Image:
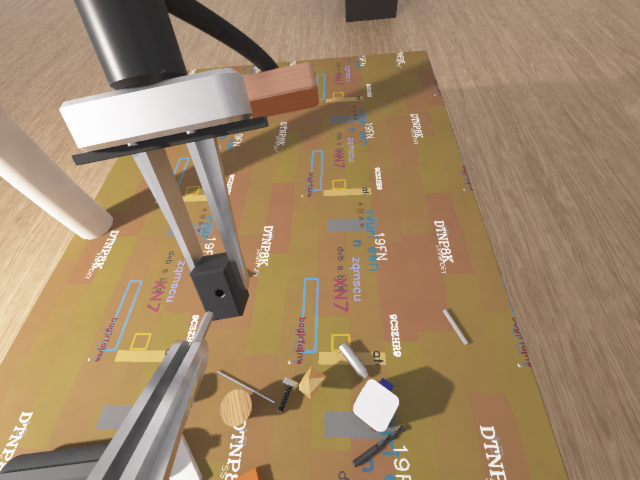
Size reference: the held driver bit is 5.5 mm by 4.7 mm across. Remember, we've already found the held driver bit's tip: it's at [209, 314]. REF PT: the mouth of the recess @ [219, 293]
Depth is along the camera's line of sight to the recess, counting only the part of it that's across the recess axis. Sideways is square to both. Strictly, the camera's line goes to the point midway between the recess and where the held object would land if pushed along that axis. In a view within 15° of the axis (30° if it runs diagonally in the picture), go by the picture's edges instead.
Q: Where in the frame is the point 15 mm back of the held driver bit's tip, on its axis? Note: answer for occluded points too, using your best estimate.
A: [201, 332]
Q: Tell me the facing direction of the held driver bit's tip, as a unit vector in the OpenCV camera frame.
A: [-0.06, -0.40, 0.92]
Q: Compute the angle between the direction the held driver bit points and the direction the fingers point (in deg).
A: 2°
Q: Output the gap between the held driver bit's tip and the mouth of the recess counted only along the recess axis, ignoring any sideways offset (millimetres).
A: 23.4 mm
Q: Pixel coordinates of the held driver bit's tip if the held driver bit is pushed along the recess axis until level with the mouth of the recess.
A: [220, 292]
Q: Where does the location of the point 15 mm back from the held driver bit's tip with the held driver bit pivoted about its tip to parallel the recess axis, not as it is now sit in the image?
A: [201, 332]
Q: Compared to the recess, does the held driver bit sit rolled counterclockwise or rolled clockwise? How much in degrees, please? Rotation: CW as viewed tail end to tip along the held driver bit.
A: Unclear from this view: probably between 38° clockwise and 4° clockwise. A closer look or another angle would help.
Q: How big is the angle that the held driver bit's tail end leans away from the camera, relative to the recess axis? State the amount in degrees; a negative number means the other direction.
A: -1
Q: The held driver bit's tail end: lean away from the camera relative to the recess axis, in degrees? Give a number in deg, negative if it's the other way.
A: -1
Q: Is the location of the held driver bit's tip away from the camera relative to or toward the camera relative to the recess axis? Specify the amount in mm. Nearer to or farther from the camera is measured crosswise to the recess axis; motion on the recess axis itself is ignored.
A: Toward, 1.3 mm
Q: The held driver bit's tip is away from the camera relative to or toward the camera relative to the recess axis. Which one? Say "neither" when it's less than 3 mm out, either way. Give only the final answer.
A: neither
